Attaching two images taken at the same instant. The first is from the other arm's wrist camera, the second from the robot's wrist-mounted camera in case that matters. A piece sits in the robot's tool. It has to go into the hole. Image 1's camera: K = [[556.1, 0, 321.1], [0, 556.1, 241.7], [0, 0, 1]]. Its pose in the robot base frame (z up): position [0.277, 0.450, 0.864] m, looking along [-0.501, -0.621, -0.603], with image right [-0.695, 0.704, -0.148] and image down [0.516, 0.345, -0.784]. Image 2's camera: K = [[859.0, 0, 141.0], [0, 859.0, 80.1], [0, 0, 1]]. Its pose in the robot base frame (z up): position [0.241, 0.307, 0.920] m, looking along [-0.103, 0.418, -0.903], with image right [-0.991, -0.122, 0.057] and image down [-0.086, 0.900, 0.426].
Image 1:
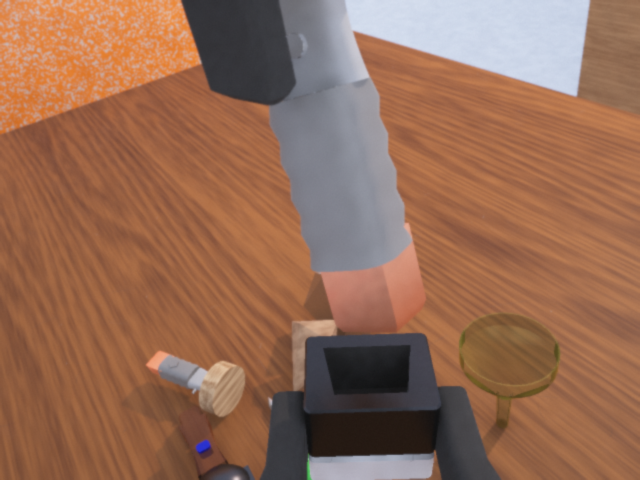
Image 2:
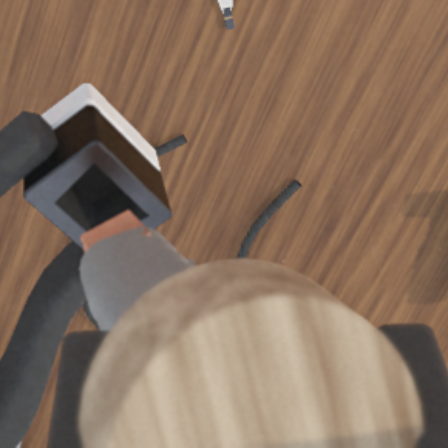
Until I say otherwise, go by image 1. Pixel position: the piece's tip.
[378, 320]
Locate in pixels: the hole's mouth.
[368, 368]
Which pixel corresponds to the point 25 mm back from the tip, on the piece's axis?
[344, 185]
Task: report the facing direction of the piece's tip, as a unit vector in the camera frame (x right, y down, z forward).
[0.26, 0.93, 0.27]
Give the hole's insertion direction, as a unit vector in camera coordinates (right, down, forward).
[0.04, 0.80, 0.59]
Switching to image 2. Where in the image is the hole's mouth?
[99, 206]
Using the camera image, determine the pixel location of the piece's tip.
[112, 254]
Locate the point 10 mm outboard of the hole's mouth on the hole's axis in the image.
[104, 240]
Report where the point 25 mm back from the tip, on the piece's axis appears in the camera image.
[148, 303]
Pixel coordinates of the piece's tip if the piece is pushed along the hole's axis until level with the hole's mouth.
[105, 211]
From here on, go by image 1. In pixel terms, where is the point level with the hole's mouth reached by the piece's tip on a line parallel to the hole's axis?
[377, 368]
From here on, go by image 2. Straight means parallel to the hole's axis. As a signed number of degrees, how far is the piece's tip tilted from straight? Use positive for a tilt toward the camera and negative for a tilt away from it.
-22°
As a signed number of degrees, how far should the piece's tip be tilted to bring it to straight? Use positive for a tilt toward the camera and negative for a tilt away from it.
+22°
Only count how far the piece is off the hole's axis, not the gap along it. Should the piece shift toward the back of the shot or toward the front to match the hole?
Toward the front
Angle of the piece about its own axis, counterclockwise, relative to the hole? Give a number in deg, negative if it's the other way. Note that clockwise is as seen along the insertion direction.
-27
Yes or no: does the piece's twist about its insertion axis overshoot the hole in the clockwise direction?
Yes
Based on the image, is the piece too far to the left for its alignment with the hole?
No
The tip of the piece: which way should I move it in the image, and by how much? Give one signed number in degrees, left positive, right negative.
-10°
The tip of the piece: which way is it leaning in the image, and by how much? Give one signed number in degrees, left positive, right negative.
10°
